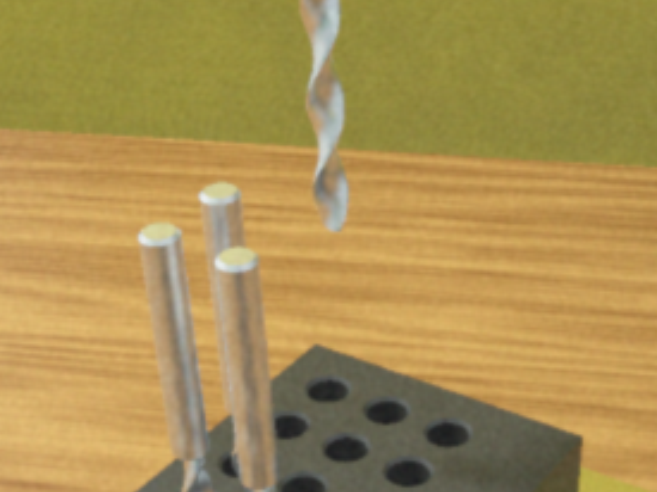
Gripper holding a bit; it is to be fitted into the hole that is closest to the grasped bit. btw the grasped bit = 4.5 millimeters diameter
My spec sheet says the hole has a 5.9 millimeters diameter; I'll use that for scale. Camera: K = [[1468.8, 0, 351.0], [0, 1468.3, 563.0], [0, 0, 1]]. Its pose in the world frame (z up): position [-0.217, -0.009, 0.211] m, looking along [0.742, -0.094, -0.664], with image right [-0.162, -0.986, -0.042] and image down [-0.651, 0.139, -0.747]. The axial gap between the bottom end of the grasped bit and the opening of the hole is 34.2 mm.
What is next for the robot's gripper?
It's lined up and straight, so slide it straight in.

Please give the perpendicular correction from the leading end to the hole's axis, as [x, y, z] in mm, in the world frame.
[-0.3, -0.2, 0.0]

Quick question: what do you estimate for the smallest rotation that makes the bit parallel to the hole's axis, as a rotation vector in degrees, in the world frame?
[0, 0, 0]

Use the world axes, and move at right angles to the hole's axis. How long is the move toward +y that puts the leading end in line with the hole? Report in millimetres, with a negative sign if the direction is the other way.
0
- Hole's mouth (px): (346, 447)
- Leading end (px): (331, 223)
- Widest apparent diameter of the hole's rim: 43 px
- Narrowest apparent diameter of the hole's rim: 26 px
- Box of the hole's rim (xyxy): [324, 434, 367, 460]
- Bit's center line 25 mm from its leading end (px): (320, 22)
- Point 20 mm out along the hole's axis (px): (339, 323)
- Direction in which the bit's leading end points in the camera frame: [0.04, 0.75, 0.66]
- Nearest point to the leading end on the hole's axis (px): (333, 224)
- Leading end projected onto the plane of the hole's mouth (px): (344, 446)
